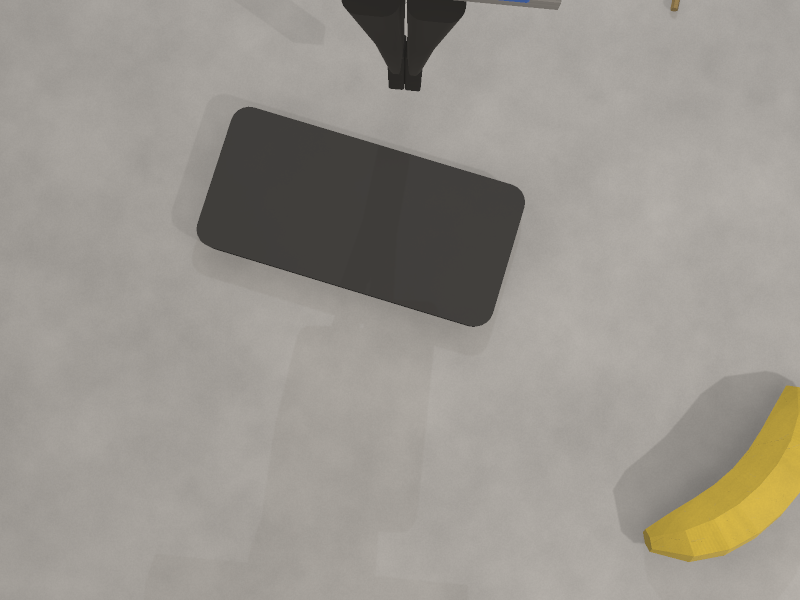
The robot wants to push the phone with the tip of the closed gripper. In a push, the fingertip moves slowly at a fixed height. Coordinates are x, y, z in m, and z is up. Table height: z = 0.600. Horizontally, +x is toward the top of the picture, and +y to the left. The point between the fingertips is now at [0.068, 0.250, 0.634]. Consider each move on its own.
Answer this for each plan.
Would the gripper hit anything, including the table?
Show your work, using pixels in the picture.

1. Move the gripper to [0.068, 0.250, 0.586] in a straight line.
Path of the gripper's tip: [405, 79] to [404, 111]
Height above the table: 0.034 m to -0.014 m
After 0.034 m, a finger hits the table at [406, 95].
Answer: Yes

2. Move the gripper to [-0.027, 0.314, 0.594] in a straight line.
Path of the gripper's tip: [405, 79] to [288, 276]
Height above the table: 0.034 m to -0.006 m
After 0.075 m, a finger hits the phone at [330, 214].
Answer: Yes

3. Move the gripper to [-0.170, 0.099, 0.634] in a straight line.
Path of the gripper's tip: [405, 79] to [720, 566]
Height above the table: 0.034 m to 0.034 m
Nothing is in the way.
Answer: No
